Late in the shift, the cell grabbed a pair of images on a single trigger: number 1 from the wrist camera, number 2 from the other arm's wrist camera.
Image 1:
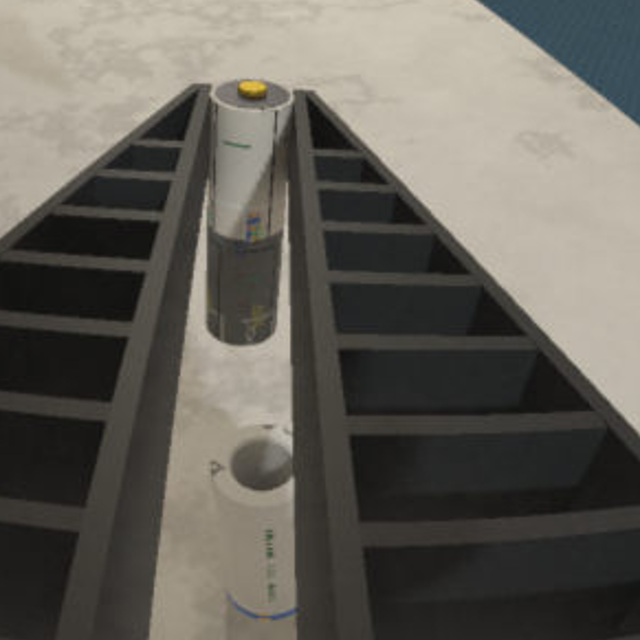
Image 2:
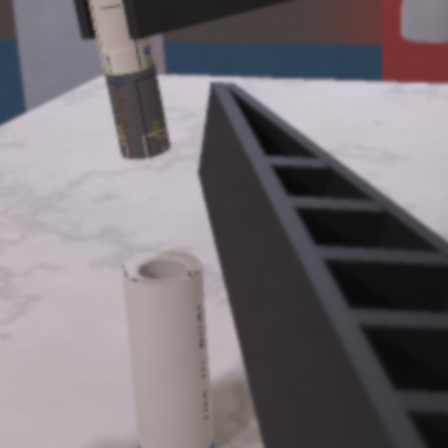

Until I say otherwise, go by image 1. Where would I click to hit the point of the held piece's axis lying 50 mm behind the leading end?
(252, 93)
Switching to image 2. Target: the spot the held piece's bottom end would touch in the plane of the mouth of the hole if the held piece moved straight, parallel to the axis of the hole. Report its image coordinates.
(156, 277)
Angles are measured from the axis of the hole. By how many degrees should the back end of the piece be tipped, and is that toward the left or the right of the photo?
6.2°, toward the right.
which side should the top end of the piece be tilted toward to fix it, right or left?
right
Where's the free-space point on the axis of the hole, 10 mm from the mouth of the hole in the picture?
(159, 236)
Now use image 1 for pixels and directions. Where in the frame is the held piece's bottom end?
(241, 324)
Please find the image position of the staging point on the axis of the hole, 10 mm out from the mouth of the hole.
(260, 437)
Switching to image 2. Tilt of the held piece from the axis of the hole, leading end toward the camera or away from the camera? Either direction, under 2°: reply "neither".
neither
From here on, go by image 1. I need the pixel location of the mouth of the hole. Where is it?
(262, 463)
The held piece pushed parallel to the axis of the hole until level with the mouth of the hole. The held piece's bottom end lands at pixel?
(248, 442)
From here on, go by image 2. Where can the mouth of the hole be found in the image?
(161, 267)
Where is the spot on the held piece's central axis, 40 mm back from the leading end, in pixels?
(118, 13)
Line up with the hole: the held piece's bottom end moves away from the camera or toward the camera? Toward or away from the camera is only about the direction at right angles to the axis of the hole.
away
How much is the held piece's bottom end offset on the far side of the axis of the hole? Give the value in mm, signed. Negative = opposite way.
-7
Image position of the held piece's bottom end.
(146, 151)
